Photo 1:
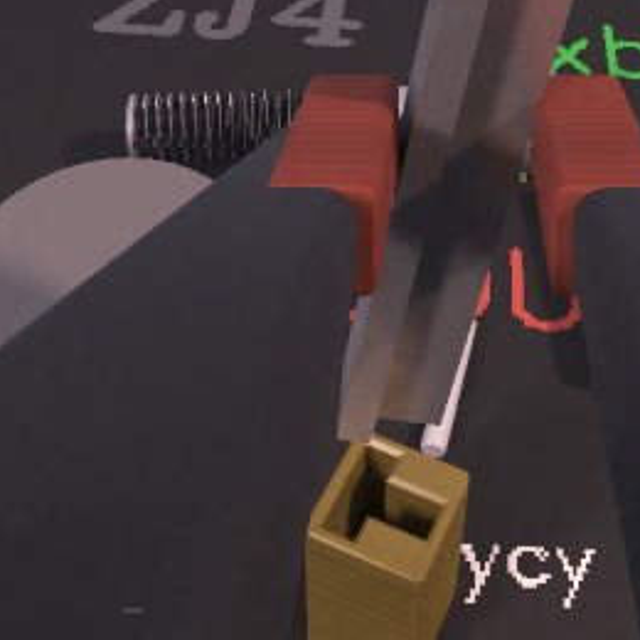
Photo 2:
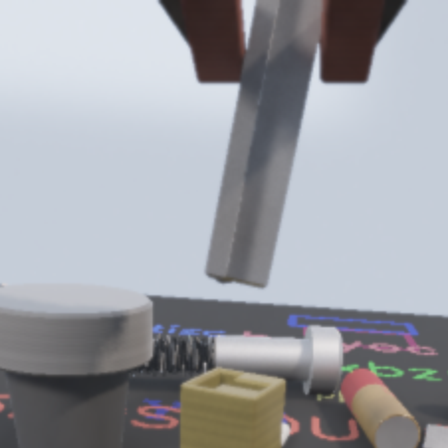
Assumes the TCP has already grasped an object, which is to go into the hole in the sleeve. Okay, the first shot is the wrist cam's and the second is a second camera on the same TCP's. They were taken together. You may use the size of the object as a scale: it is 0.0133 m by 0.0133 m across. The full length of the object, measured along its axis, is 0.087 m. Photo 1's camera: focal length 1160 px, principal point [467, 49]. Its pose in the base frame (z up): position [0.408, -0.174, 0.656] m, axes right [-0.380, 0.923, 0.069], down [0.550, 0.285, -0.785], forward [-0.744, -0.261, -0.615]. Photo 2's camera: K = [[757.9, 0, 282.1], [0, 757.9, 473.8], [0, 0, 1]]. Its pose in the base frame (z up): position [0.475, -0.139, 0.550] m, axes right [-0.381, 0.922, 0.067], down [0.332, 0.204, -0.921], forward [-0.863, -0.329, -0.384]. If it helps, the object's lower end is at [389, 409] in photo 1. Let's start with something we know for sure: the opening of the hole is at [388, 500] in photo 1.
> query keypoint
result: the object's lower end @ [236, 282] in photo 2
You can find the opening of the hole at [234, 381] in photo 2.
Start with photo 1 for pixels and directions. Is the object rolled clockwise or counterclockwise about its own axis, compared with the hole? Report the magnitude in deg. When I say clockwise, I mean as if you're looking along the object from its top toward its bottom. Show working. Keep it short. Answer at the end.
Across its bottom, its midline runs from [346, 403] to [431, 415]
Matched to the hole, that would run from [350, 390] to [428, 428]
So it's rolled about 23° counterclockwise
Answer: 23 deg counterclockwise
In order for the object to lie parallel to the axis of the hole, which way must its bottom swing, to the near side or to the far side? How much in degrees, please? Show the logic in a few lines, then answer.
Bottom at [389, 409]
50 mm back along its center line: [473, 100]
If it were straight, that would be at [402, 124]
The difference has a component of 33.3 px to the far side
At about 6.19 px/mm, that's 33.3 / 6.19 = 5.4 mm
Its top leans asin(5.4 / 50) = 6° that way, so its bottom points to the near side
Answer: 6 deg to the far side
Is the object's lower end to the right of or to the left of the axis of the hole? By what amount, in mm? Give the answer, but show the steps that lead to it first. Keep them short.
Bottom at [389, 409], hole at [388, 500]
Gap along the axis ≈ 21.9 mm
Pushed straight in, it lands at [385, 500]
Its miss has a component of 3.8 px left
Scale that way ≈ 7.03 px/mm
Offset = 3.8 / 7.03 = 0.5 mm
Answer: 0.5 mm left
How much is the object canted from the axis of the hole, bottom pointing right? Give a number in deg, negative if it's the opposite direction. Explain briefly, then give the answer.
Bottom at [389, 409]
50 mm back along its center line: [473, 100]
If it were straight, that would be at [402, 124]
The difference has a component of 71.7 px right
At about 9.38 px/mm, that's 71.7 / 9.38 = 7.6 mm
Its top leans asin(7.6 / 50) = 9° that way, so its bottom points left
Answer: -9
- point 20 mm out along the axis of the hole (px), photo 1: [393, 417]
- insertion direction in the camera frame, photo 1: [-0.07, 0.79, 0.62]
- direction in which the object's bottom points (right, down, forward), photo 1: [-0.22, 0.83, 0.51]
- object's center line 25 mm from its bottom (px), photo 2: [260, 160]
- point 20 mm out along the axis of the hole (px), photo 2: [238, 291]
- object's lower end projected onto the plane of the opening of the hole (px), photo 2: [232, 381]
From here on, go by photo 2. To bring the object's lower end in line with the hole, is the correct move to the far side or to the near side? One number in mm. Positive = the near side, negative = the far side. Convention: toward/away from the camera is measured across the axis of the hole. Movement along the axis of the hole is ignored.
-0.1
